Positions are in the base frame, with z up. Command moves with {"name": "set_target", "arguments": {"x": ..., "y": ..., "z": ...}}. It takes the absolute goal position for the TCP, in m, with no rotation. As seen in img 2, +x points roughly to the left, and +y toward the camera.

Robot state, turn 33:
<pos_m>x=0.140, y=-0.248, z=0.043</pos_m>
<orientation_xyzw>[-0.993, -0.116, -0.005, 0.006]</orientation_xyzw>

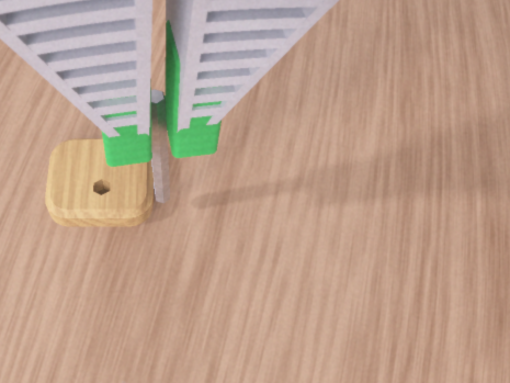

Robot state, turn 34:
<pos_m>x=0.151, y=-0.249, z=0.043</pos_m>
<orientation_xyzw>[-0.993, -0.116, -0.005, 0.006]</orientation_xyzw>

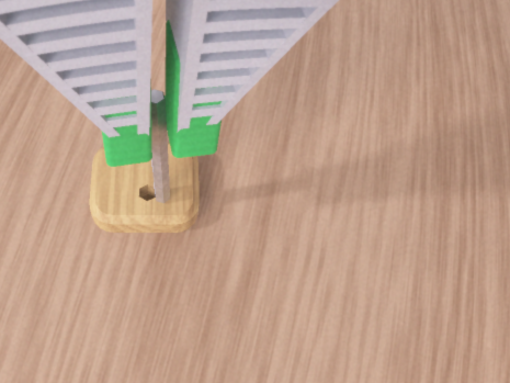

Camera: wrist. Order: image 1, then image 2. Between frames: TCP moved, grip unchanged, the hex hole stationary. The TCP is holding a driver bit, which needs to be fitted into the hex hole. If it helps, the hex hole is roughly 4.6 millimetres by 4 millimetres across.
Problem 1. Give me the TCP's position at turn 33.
x=0.140, y=-0.248, z=0.043

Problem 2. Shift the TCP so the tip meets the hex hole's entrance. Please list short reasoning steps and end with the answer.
Now at x=0.151, y=-0.249, z=0.043
Move by x=0.004, y=-0.001, z=0.000
x: 0.151 + 0.004 = 0.155
y: -0.249 - 0.001 = -0.250
z: 0.043 + 0.000 = 0.043
Final answer: {"name": "set_target", "arguments": {"x": 0.155, "y": -0.250, "z": 0.043}}
